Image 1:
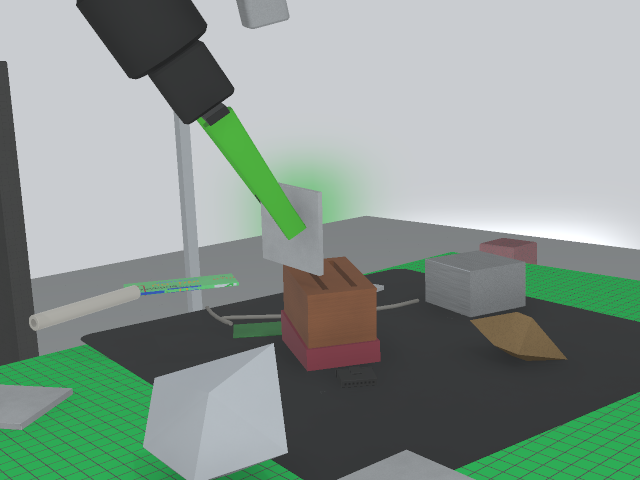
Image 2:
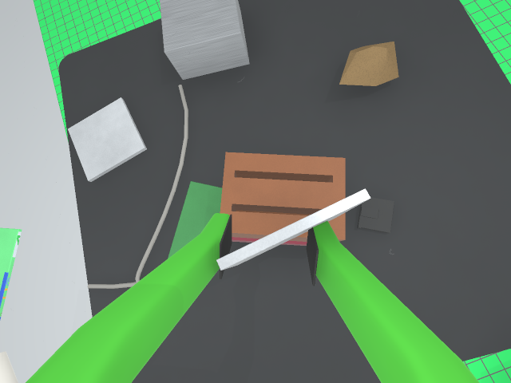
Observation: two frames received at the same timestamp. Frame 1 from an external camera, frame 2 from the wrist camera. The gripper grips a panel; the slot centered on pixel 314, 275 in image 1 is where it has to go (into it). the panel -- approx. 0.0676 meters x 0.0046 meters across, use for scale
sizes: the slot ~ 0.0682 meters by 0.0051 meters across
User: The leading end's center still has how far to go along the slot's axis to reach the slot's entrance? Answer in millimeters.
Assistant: 11.3 mm
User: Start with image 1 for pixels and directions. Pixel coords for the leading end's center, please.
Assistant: x=292, y=266
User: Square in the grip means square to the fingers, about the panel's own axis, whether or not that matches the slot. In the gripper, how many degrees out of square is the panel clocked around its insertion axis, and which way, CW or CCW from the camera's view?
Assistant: 29.0° CCW
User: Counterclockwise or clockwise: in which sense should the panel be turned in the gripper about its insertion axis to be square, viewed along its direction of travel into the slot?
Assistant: Clockwise
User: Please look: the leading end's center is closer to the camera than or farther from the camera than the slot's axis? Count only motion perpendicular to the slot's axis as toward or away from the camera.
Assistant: Closer
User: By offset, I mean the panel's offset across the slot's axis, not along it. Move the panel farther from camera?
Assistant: Yes
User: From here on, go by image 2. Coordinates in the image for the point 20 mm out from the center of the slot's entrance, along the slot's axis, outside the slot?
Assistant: x=283, y=205
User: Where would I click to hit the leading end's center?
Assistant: x=285, y=238
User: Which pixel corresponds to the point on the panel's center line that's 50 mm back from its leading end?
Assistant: x=291, y=231
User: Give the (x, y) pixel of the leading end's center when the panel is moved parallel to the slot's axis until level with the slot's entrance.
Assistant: x=284, y=239
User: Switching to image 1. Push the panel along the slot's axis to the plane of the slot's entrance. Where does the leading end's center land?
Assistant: x=292, y=279
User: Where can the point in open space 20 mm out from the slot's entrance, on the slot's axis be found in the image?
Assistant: x=314, y=252
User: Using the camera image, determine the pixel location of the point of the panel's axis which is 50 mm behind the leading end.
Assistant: x=290, y=206
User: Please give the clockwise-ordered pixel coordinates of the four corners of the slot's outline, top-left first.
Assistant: x=301, y=263, x=306, y=263, x=328, y=289, x=322, y=289
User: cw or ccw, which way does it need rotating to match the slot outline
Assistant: cw
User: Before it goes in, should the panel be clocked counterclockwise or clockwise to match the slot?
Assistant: clockwise
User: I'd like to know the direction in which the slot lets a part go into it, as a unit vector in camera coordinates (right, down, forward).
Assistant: [0.01, 0.96, 0.29]
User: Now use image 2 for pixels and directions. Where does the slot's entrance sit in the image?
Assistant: x=281, y=210
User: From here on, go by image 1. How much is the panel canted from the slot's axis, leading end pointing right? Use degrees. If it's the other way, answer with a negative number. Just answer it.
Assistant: 0.6
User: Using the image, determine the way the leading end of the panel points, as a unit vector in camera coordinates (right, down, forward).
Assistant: [0.02, 0.96, 0.29]
